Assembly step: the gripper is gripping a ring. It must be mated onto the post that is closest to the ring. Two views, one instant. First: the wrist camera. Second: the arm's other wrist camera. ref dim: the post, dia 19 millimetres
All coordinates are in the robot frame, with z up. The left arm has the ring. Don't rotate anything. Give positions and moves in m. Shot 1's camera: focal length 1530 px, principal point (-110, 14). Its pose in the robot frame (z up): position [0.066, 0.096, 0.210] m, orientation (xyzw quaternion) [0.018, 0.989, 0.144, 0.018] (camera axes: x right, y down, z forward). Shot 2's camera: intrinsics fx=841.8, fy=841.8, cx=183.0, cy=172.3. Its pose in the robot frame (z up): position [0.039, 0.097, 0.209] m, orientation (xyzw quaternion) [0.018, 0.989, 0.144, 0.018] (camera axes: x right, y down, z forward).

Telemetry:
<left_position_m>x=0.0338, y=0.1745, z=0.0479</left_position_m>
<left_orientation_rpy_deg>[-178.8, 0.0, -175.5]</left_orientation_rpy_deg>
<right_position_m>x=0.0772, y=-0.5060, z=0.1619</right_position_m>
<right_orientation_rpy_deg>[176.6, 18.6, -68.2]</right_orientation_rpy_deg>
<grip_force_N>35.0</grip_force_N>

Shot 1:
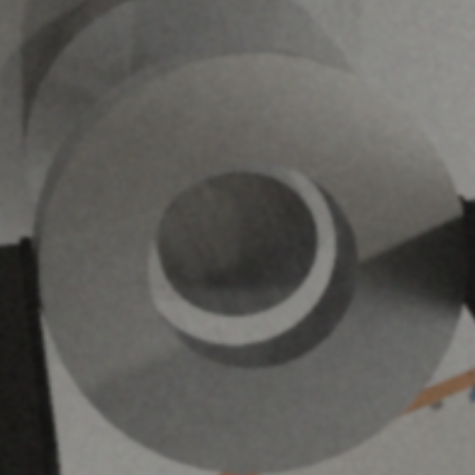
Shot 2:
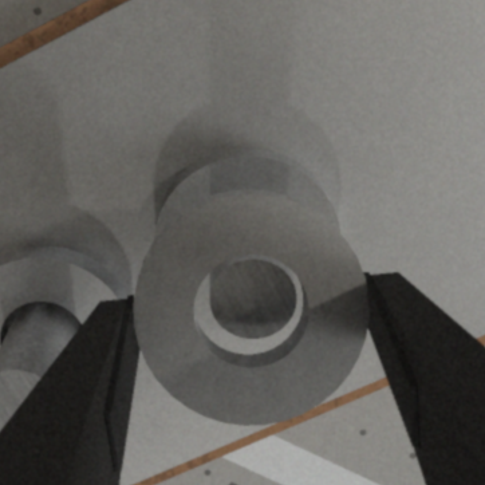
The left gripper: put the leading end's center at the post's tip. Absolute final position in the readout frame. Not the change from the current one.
x=0.0326, y=0.1766, z=0.0430

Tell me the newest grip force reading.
35.0 N
